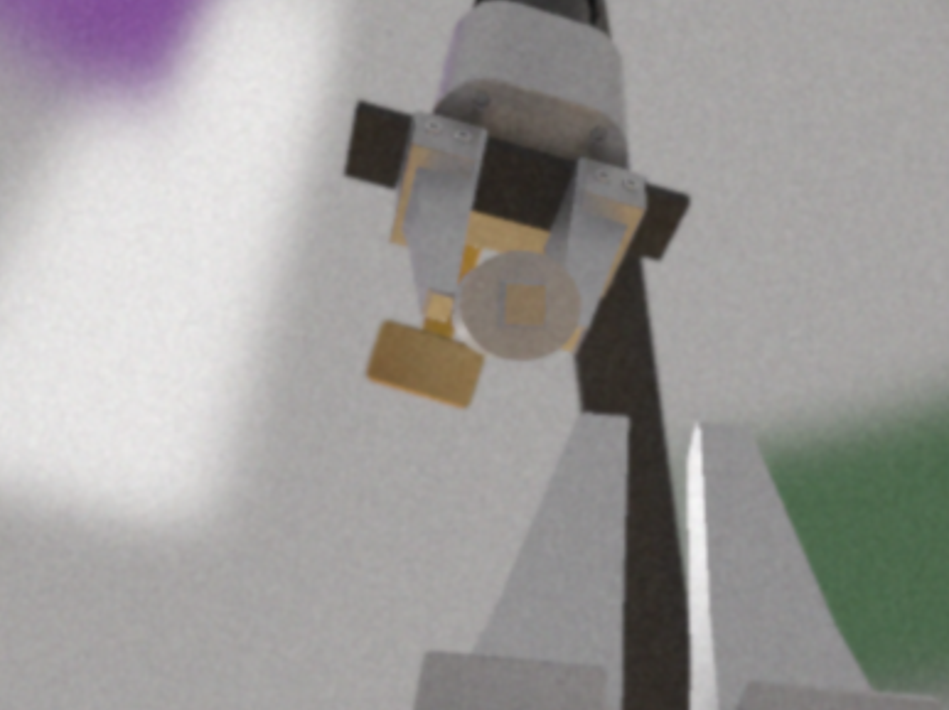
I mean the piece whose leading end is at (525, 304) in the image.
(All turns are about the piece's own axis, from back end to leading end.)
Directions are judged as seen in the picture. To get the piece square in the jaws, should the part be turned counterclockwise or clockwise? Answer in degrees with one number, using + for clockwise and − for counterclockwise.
12
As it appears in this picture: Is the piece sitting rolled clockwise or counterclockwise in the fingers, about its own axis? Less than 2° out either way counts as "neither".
Counterclockwise
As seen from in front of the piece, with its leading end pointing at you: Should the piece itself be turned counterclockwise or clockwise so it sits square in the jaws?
Clockwise
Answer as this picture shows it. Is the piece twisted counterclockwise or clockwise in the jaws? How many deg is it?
Counterclockwise, 12°
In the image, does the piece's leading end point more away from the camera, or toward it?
Toward
